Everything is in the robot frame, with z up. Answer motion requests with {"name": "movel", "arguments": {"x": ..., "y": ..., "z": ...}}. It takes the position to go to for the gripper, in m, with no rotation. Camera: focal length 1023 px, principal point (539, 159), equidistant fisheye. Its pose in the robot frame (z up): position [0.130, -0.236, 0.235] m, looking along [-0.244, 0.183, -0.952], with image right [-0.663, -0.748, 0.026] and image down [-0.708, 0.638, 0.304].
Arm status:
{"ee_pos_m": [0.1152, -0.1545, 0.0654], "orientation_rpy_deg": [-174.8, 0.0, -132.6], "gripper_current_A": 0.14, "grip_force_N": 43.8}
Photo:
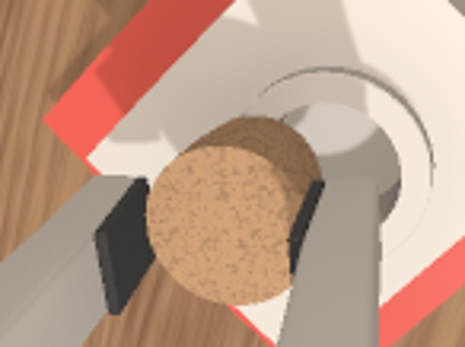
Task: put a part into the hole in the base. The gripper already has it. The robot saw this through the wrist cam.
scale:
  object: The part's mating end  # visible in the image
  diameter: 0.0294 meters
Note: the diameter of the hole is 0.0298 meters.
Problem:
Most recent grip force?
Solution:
43.8 N
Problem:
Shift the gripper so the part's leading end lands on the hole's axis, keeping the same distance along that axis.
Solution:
{"name": "movel", "arguments": {"x": 0.1058, "y": -0.1646, "z": 0.0654}}
